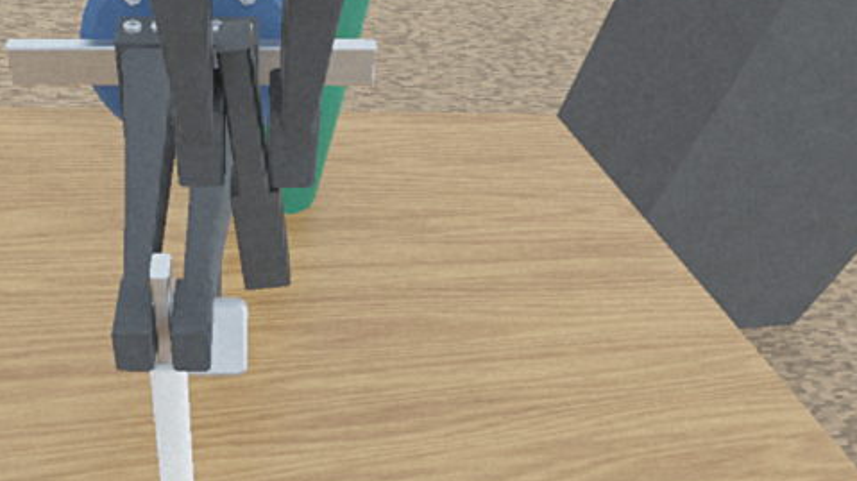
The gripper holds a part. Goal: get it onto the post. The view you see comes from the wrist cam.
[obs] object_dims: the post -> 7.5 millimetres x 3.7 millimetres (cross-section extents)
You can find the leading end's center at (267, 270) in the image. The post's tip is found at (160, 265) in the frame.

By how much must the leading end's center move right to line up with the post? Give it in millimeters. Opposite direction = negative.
-20.7
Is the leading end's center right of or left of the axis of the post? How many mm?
20.7 mm right
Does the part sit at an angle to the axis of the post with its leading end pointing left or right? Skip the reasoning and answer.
right
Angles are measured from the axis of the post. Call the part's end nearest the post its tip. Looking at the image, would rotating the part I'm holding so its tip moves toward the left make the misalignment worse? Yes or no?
No
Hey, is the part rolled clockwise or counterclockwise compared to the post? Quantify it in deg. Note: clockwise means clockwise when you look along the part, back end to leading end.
0°
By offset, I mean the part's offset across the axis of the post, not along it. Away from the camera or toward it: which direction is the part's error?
Toward the camera.
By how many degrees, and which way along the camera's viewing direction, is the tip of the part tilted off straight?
7° toward the camera
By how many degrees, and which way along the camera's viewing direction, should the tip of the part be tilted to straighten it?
7° away from the camera
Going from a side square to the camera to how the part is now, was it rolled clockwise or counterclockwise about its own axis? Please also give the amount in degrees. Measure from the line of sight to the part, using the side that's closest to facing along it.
4° clockwise
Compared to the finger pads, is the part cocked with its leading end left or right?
right
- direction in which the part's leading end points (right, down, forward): [0.14, 0.83, 0.55]
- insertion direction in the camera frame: [0.00, 0.77, 0.64]
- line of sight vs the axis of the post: 51°
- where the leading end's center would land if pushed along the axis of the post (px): (267, 286)
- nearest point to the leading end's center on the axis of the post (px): (159, 249)
